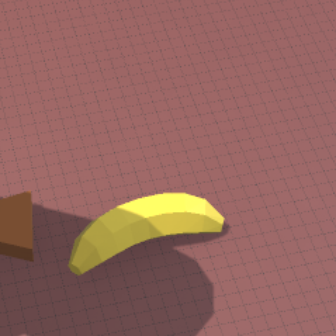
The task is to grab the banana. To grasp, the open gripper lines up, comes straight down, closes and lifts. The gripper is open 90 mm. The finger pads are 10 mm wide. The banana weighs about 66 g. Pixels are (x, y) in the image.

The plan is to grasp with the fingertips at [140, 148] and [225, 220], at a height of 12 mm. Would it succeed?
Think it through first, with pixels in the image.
Way in: clear.
The fingers overlap it by 12 mm from their tips.
They meet a corner or a slope.
That's too steep for friction to hold.
Answer: No.
